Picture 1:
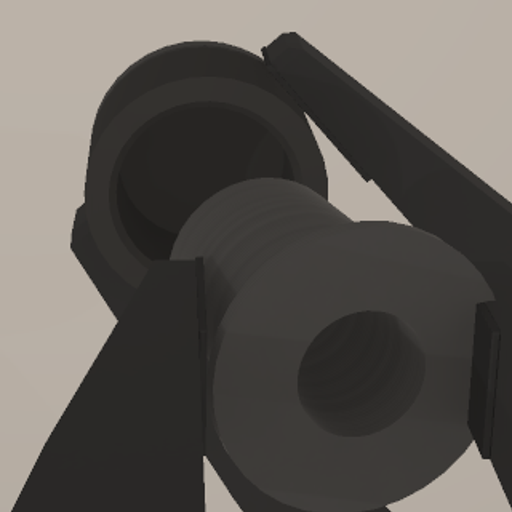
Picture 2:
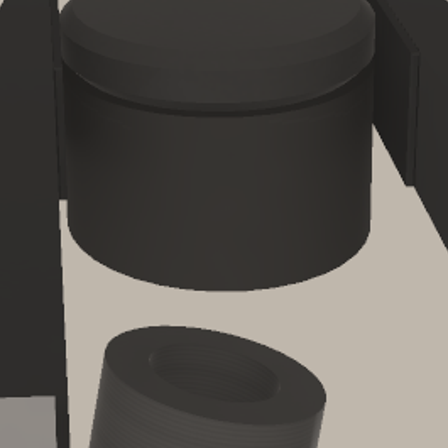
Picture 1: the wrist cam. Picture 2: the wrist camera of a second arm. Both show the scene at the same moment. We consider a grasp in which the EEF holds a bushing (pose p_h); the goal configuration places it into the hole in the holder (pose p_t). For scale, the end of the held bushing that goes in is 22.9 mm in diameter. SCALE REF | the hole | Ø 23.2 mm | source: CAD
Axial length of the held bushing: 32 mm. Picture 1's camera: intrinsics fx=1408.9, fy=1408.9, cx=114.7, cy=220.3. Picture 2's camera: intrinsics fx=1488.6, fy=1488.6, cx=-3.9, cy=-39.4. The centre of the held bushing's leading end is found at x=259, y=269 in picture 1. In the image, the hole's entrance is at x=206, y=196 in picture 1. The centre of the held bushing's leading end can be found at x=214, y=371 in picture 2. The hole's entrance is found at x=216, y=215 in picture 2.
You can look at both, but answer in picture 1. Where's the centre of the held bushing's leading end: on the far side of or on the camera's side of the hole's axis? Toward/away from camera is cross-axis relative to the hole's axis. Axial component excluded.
Far side

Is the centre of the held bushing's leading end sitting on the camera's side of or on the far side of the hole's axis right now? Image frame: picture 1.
Far side

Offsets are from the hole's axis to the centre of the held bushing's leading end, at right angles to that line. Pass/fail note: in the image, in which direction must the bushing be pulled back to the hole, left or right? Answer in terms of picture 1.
Left

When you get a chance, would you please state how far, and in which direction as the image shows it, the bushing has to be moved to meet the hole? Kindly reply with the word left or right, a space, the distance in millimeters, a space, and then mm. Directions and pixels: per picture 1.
left 5.0 mm

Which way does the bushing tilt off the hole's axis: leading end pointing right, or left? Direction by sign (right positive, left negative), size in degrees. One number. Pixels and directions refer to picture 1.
-14

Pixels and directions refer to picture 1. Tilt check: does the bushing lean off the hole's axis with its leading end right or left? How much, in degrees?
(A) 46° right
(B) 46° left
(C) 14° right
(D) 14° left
D
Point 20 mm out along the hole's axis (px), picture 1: x=213, y=248
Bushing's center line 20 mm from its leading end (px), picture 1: x=318, y=330
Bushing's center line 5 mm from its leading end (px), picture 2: x=206, y=417
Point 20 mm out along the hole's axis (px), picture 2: x=218, y=381
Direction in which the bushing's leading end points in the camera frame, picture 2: [0.14, -0.98, -0.15]
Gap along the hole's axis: 14.0 mm
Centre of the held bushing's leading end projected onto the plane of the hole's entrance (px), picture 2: x=213, y=250
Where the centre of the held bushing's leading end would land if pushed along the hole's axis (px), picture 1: x=251, y=231

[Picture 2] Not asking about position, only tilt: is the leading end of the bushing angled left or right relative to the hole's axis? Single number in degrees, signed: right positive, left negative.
+10
